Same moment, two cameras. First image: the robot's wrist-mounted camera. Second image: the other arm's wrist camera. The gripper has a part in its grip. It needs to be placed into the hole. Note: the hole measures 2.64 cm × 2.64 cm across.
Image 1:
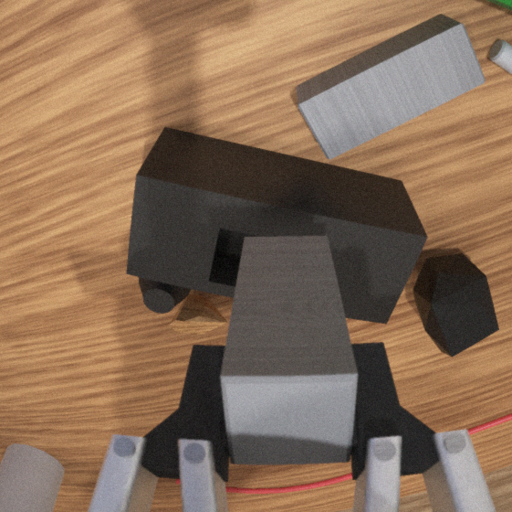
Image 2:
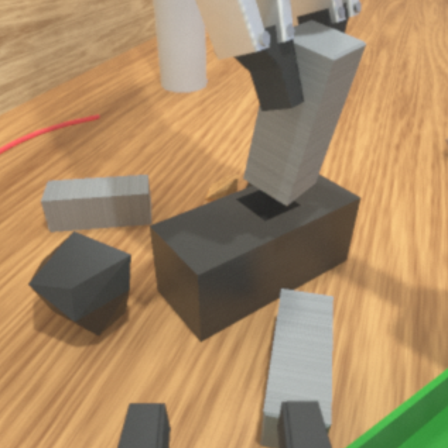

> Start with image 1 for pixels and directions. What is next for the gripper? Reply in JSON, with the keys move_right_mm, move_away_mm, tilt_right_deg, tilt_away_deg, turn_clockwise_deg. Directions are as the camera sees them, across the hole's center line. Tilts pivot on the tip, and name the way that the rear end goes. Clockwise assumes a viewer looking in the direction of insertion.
{"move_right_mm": -14.2, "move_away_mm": 16.6, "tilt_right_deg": 0, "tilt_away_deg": 11, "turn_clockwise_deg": 15}
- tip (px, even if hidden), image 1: [286, 271]
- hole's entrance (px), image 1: [246, 262]
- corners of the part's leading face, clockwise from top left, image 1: [248, 238], [323, 237], [322, 302], [251, 303]
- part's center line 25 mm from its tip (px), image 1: [287, 311]
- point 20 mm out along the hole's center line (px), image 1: [243, 295]
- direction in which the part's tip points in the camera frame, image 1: [-0.01, -0.24, 0.97]
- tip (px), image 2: [279, 182]
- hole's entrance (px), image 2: [268, 202]
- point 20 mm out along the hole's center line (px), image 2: [270, 171]
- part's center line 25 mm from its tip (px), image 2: [292, 139]
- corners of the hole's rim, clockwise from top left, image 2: [235, 199], [270, 185], [301, 205], [265, 221]
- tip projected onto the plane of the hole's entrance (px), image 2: [275, 225]
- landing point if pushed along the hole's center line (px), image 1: [285, 228]
